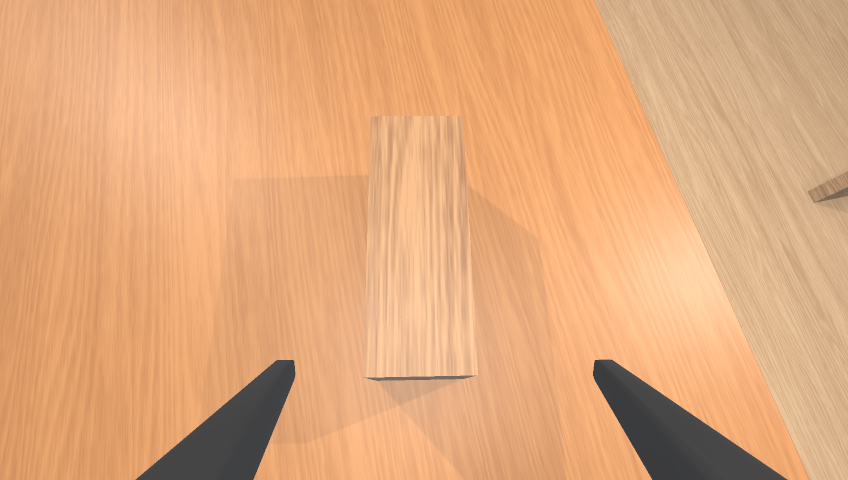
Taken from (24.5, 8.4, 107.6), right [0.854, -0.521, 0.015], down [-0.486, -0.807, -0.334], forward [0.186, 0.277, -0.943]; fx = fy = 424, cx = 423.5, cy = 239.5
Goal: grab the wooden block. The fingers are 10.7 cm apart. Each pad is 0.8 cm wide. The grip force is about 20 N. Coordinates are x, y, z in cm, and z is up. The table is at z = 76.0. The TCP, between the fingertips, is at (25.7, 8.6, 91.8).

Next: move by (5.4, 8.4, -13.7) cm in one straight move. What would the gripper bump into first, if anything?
Nothing
